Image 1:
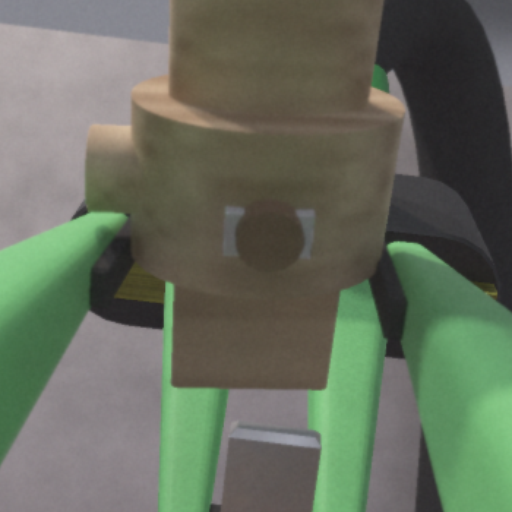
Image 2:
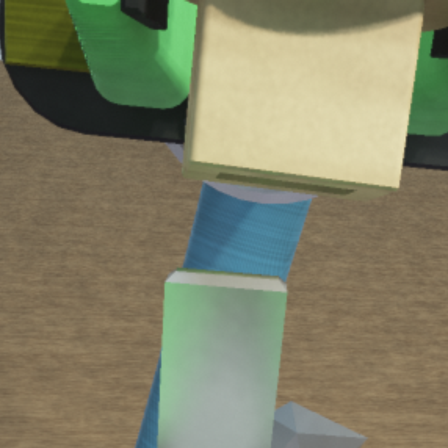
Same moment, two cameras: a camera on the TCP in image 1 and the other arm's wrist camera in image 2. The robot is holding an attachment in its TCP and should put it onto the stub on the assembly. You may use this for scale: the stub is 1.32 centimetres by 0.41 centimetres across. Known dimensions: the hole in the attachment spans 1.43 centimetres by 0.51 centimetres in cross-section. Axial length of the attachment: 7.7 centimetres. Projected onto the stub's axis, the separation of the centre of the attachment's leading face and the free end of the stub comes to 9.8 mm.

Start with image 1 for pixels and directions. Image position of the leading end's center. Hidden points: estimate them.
[247, 361]

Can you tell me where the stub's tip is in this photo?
[276, 428]

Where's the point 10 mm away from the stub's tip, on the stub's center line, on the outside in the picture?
[284, 365]

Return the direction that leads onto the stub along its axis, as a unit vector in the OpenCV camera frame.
[-0.11, 0.97, 0.23]

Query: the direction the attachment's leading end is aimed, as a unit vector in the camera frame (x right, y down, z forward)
[-0.07, 0.89, 0.45]

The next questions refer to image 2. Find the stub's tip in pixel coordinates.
[227, 273]

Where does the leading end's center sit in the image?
[285, 184]

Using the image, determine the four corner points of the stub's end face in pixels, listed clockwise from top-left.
[177, 267], [278, 275], [278, 279], [175, 271]

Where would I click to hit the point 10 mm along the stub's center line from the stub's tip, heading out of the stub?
[234, 178]

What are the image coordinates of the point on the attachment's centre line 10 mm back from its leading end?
[296, 82]

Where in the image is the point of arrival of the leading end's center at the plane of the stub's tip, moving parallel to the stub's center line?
[275, 277]

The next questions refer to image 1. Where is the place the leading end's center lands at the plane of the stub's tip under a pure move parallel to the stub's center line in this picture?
[240, 424]

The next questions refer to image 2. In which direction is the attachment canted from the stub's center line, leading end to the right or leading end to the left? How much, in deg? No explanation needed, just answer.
1° left

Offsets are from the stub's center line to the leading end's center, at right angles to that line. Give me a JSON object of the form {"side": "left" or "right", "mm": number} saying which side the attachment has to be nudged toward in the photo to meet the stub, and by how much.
{"side": "left", "mm": 5.3}

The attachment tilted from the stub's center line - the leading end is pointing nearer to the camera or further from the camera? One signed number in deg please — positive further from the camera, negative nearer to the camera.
-13

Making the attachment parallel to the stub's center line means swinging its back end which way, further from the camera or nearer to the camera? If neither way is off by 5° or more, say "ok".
nearer

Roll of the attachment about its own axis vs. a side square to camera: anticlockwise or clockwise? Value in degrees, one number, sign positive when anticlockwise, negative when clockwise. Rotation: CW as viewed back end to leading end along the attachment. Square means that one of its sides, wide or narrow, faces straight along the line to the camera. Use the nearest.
9

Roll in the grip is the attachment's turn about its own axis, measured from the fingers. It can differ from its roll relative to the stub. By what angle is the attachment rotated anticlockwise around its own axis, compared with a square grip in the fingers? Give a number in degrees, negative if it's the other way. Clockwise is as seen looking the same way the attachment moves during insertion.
7

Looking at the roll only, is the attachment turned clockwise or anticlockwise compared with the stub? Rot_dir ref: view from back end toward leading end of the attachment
anticlockwise

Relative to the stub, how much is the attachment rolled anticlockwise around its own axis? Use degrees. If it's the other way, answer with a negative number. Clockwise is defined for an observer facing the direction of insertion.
7
